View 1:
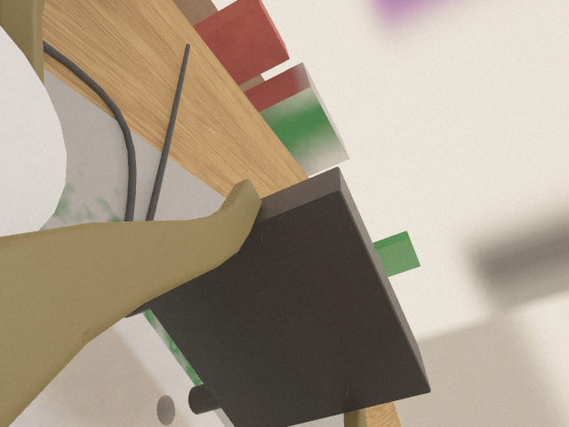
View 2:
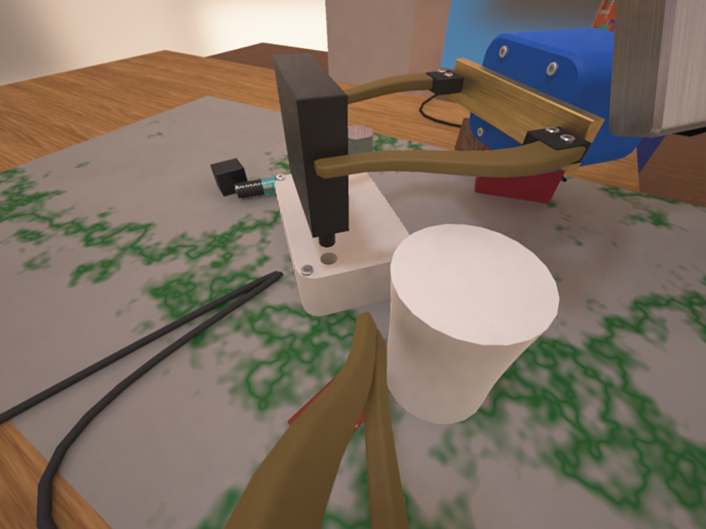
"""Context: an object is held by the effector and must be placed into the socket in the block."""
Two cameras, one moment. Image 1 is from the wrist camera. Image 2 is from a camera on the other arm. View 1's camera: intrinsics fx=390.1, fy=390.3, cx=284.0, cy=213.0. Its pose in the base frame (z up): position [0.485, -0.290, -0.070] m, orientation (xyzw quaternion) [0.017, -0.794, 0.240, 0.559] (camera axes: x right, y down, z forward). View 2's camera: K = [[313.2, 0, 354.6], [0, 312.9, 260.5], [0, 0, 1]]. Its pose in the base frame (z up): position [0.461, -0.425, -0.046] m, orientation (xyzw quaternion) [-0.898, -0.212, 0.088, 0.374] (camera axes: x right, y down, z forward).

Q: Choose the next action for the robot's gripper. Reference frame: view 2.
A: It's lined up and straight, so push it straight in.
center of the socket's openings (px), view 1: (131, 366)
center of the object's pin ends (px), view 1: (161, 355)
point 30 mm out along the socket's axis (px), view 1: (211, 339)
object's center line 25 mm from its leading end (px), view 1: (230, 332)
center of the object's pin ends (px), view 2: (318, 219)
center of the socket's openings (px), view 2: (320, 234)
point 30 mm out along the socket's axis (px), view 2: (315, 190)
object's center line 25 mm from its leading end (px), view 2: (314, 179)
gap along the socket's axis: 11.6 mm
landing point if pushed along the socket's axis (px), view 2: (319, 235)
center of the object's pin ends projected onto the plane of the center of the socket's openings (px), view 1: (131, 364)
